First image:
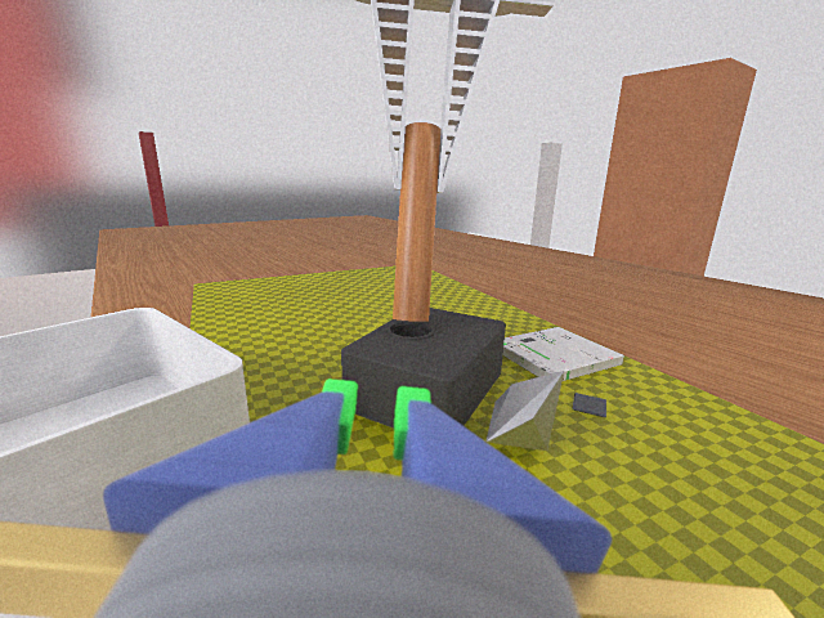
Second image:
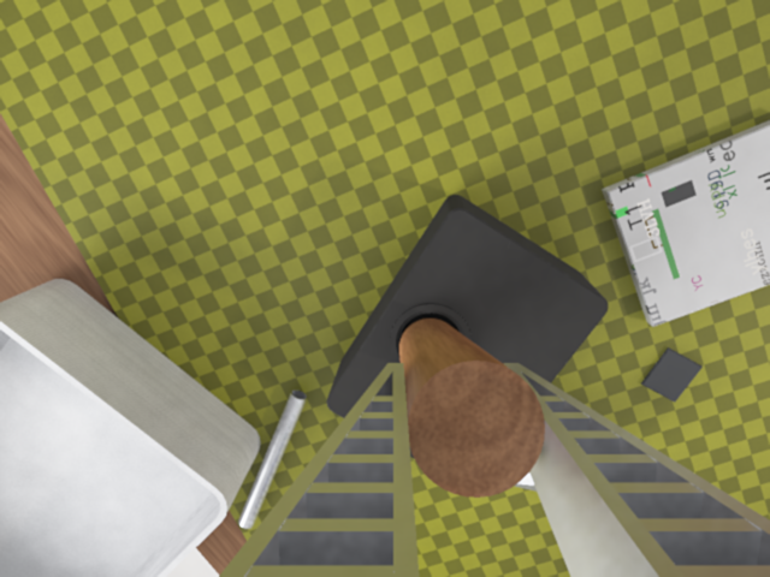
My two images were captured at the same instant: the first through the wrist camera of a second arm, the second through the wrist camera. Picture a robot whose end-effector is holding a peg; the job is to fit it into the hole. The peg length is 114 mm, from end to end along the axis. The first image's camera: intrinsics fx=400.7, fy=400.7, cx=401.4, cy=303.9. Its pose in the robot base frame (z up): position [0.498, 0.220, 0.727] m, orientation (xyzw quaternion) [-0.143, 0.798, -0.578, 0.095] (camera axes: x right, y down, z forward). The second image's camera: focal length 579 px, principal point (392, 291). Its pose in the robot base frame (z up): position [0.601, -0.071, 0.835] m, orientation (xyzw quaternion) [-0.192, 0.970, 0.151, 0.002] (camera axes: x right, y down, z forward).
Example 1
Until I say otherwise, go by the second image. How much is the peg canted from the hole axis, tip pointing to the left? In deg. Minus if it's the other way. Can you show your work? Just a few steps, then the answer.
Tip at (429, 349)
50 mm back along its center line: (441, 369)
If it were straight, that would be at (430, 419)
The difference has a component of 11.9 px to the right
At about 3.66 px/mm, that's 11.9 / 3.66 = 3.3 mm
Its rear end leans asin(3.3 / 50) = 4° that way, so its tip points to the left
Final answer: 4

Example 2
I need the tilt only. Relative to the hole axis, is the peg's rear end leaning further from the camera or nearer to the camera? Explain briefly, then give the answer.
If it were straight, the peg would be seen about 23° from end-on
It's seen about 7° from end-on
Its rear end leans 23 - 7 = 16° nearer to the camera, so its tip points further from the camera
Final answer: Nearer
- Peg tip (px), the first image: (410, 319)
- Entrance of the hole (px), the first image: (410, 328)
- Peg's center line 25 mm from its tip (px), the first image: (413, 278)
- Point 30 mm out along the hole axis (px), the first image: (411, 281)
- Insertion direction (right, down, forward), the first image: [-0.01, 0.95, 0.31]
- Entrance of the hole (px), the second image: (430, 343)
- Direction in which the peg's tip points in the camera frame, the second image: [0.00, -0.01, 1.00]
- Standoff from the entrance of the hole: 6.0 mm
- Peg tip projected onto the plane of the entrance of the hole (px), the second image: (429, 342)
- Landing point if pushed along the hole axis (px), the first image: (410, 328)
